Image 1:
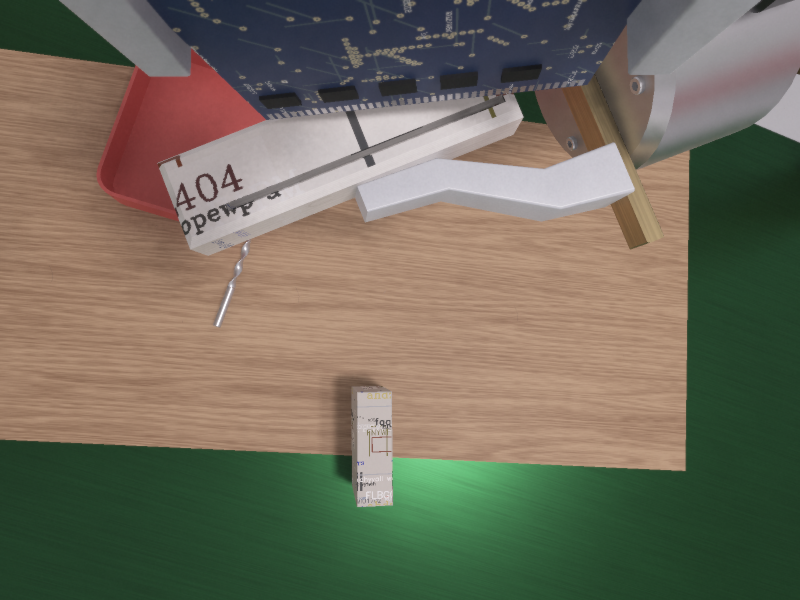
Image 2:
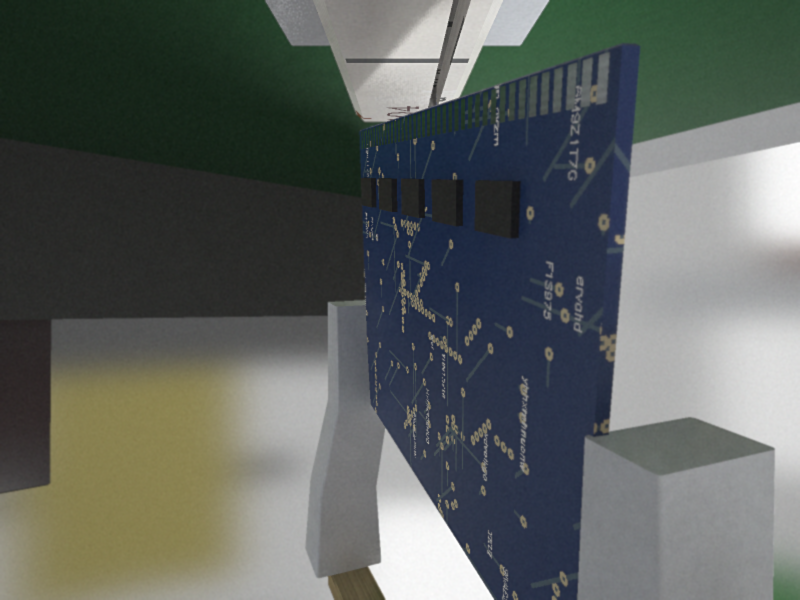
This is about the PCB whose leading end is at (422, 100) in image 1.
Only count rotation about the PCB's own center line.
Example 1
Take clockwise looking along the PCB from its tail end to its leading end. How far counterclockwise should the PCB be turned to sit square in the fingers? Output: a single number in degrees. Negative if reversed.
-4
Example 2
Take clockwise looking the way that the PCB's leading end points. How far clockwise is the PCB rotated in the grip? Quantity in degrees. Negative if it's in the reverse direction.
-4
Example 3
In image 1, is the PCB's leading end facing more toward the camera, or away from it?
Away
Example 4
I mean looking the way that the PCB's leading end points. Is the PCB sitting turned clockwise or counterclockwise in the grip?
Counterclockwise
